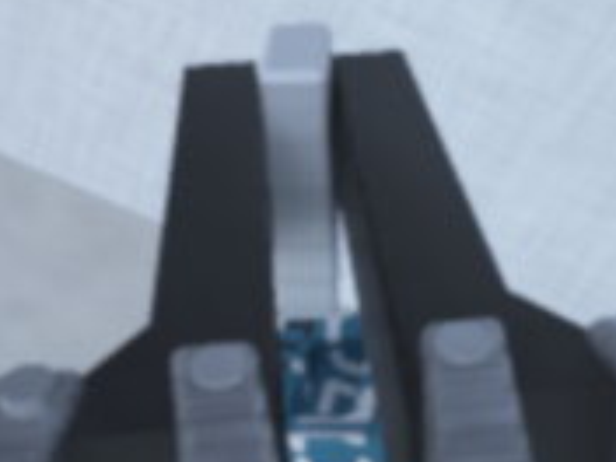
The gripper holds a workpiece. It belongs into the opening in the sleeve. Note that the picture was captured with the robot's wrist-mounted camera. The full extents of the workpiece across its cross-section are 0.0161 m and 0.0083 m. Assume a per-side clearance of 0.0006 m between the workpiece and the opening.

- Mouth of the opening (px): [328, 369]
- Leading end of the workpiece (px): [310, 287]
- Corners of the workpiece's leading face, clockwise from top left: [291, 258], [335, 257], [331, 318], [284, 319]
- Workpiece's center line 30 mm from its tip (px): [299, 96]
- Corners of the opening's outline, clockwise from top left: [311, 331], [371, 330], [348, 412], [282, 411]
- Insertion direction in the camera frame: [0.18, 0.88, 0.43]
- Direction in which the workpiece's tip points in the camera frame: [0.03, 0.90, 0.44]
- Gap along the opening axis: 14.9 mm
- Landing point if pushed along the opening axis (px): [330, 369]
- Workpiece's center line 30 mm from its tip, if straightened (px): [266, 99]
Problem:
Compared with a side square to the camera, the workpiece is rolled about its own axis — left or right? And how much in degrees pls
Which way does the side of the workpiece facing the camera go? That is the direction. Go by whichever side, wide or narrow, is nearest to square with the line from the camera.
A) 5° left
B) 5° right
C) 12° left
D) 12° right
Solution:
A
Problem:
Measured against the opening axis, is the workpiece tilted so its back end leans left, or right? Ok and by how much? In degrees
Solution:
Right, 8°
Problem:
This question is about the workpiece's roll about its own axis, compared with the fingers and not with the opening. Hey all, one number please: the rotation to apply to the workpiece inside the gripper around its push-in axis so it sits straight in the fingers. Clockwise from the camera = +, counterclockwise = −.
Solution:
-8°
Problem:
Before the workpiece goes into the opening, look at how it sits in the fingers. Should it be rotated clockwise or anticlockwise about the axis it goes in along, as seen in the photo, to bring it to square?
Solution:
It should be rotated anticlockwise.
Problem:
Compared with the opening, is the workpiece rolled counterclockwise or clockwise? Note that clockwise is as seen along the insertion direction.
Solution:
Counterclockwise
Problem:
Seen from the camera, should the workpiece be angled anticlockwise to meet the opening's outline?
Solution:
No
